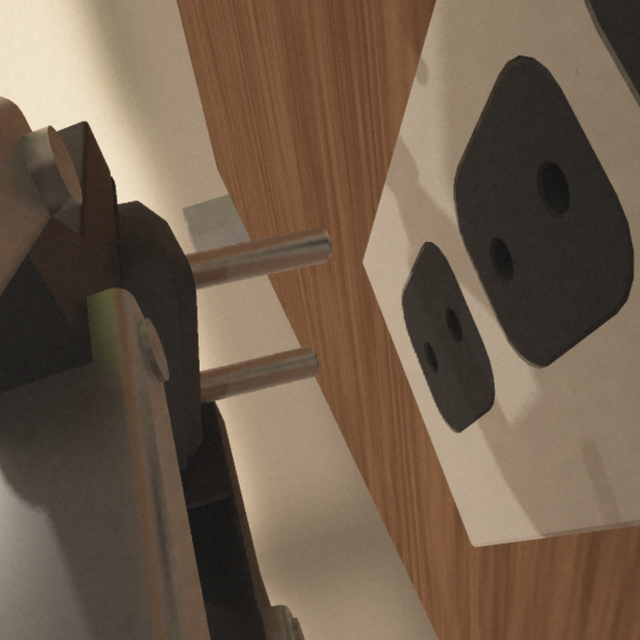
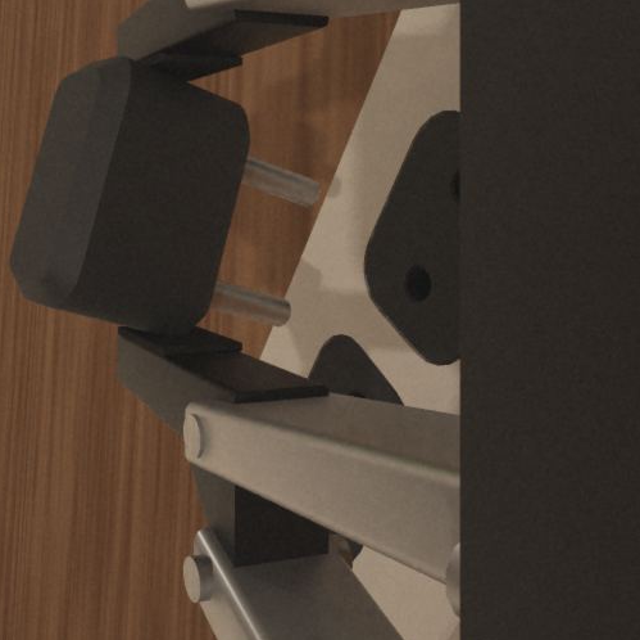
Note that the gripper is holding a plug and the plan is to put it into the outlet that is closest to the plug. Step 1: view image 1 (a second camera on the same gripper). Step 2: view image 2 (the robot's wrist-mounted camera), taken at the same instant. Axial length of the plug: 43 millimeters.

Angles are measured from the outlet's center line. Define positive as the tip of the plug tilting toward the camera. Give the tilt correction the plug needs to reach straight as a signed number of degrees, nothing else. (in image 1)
12
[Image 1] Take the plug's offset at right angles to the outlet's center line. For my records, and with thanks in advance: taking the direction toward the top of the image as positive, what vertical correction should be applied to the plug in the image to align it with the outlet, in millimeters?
+1.9 mm
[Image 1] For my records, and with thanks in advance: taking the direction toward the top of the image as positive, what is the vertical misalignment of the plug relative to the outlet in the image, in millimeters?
-1.9 mm
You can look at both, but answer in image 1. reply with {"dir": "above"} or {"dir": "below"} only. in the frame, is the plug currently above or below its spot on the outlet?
{"dir": "below"}
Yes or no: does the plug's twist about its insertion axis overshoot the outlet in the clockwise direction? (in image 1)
No
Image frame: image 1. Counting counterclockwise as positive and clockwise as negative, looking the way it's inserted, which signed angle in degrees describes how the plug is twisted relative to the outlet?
29°
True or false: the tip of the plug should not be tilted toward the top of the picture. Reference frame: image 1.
False
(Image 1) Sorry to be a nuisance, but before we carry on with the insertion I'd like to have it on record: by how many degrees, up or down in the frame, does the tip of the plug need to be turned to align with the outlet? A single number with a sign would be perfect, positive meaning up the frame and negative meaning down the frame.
+4°
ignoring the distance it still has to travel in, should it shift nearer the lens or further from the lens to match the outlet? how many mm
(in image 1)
nearer the lens, 4.5 mm
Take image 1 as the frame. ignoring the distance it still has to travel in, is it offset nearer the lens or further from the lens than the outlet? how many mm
further from the lens, 4.5 mm
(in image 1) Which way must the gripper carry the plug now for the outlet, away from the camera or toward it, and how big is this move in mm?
Toward the camera, 4.5 mm.
